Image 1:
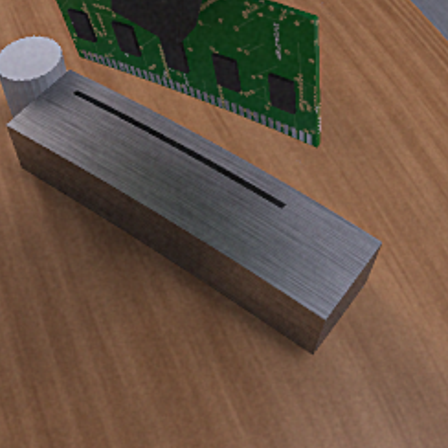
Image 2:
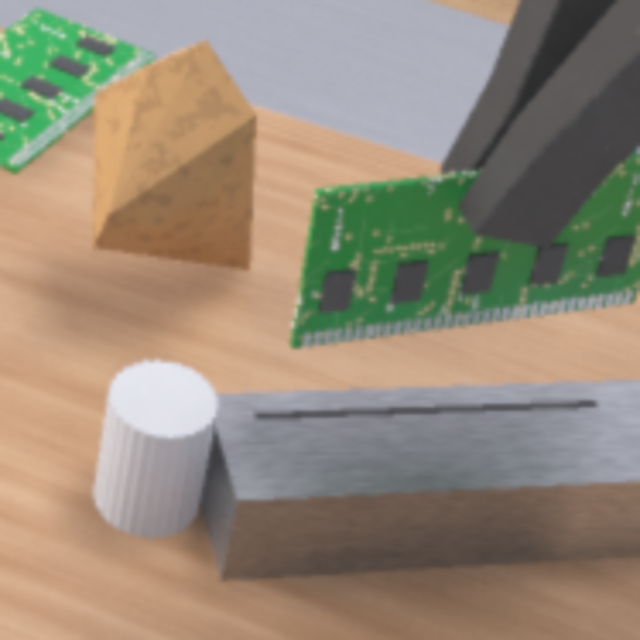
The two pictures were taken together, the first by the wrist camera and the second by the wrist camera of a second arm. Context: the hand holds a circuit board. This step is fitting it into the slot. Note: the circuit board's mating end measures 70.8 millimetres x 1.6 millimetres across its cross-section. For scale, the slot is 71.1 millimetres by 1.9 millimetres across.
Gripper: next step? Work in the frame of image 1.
Swing the circuit board's back end 7.6 degrees right and 2.0 degrees away from the camera, pivoting on its lower end. Twist it 3.3 degrees clockwise, as seen from its back end. Shift the circuit board 5.4 mm left. Then slide it straight in.
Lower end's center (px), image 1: [190, 93]
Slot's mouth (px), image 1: [172, 142]
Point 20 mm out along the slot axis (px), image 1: [168, 90]
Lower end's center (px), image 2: [466, 323]
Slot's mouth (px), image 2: [430, 410]
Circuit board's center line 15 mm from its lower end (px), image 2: [480, 267]
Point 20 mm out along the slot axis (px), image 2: [451, 330]
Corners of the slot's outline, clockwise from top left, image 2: [259, 412], [590, 400], [593, 407], [261, 419]
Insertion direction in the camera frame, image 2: [-0.14, 0.88, 0.46]
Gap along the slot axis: 18.8 mm
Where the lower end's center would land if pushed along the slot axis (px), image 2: [445, 397]
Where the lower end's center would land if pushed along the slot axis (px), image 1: [192, 142]
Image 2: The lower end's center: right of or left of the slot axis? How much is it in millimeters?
2.2 mm right
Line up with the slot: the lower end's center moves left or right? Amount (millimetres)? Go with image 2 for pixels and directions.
2.2 mm left
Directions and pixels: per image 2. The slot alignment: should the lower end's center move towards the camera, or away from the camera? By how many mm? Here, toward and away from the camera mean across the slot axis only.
4.9 mm towards
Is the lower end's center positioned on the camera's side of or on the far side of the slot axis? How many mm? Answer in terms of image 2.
4.9 mm to the far side
